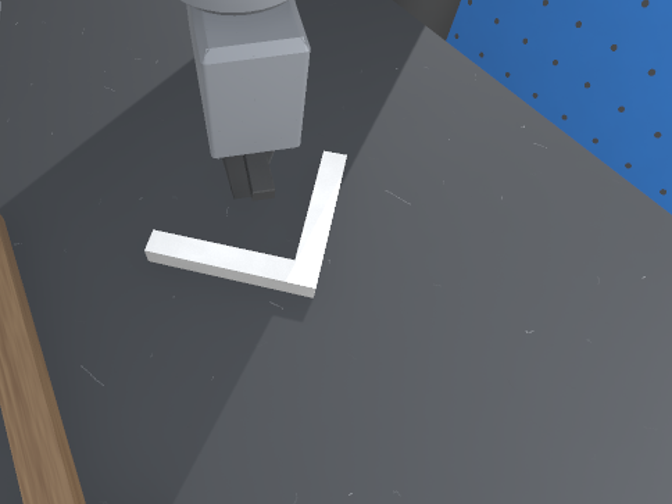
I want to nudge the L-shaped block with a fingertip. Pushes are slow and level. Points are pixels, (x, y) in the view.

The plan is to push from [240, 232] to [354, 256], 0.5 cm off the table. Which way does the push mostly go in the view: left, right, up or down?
right

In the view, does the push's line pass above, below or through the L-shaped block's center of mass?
Through it

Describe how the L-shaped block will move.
It slides along with almost no turn.
